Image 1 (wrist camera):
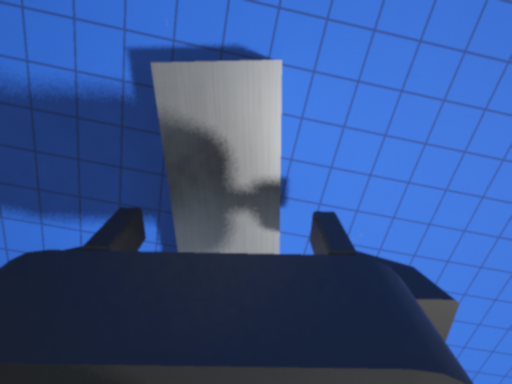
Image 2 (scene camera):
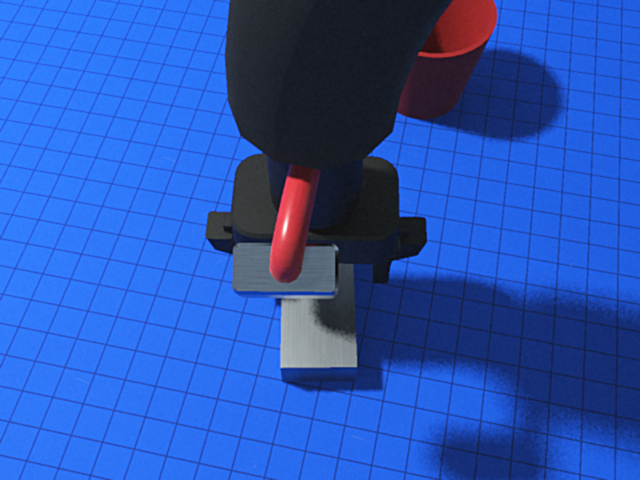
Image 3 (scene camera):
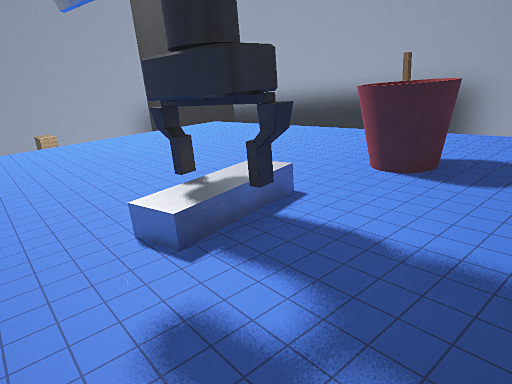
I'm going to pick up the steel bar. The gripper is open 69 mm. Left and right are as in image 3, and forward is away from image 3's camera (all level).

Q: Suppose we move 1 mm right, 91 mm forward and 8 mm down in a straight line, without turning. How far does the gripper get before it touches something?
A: About 21 mm
